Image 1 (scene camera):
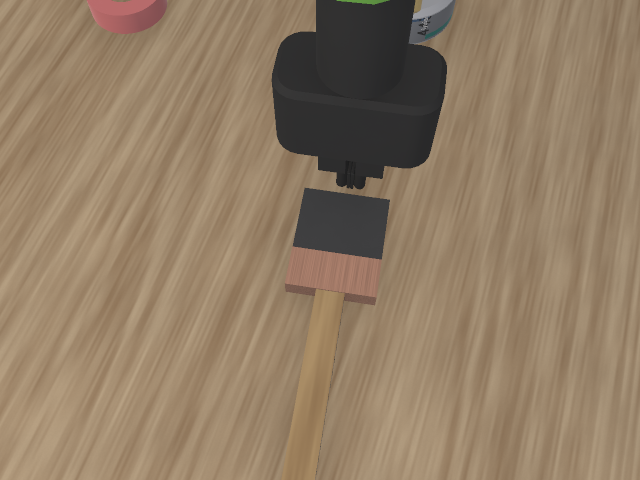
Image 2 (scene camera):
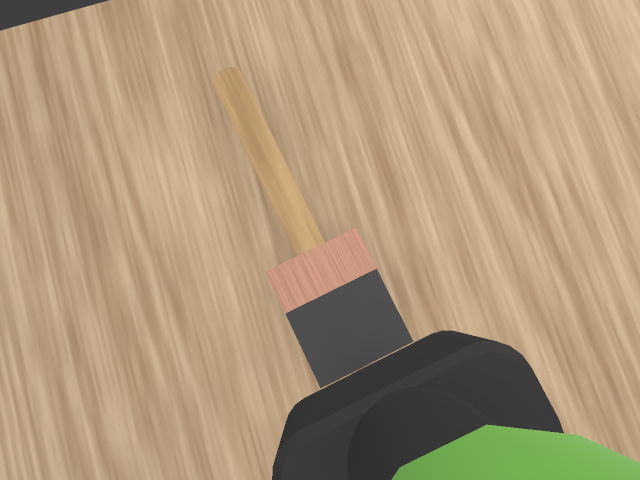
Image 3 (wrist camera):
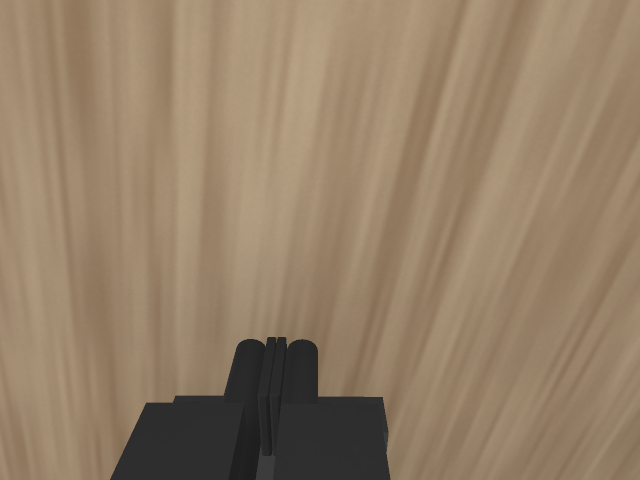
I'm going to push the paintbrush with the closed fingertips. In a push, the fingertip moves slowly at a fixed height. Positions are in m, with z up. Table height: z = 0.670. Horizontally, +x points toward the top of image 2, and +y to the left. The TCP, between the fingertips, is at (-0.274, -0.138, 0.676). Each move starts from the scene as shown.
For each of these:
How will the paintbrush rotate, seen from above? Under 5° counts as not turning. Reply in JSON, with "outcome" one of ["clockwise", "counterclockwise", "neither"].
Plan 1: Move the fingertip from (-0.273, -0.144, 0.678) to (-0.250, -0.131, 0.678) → {"outcome": "neither"}
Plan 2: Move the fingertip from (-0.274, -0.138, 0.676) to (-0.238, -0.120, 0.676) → {"outcome": "neither"}
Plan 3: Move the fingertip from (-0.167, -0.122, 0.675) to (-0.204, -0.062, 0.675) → {"outcome": "counterclockwise"}
